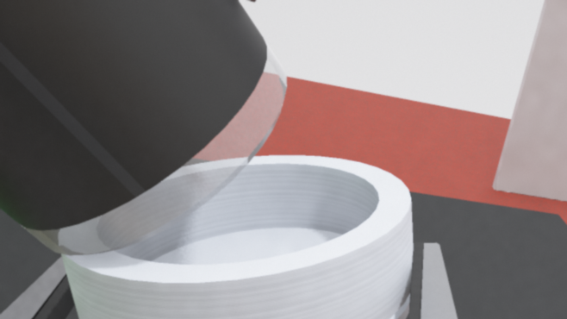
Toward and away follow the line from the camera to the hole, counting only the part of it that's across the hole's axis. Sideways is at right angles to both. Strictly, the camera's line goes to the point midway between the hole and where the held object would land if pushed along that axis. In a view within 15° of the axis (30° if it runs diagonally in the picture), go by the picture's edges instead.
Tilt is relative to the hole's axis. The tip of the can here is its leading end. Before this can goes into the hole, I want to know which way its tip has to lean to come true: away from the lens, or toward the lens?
Toward the lens
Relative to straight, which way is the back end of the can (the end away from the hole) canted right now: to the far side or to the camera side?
Camera side
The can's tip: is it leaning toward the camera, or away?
away
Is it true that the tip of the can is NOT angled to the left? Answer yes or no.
yes
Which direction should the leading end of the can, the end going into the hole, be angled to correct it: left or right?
left
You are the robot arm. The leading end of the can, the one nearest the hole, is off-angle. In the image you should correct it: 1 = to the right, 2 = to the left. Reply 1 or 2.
2
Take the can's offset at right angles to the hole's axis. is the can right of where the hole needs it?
no
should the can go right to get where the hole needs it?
yes
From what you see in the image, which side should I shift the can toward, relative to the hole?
The right
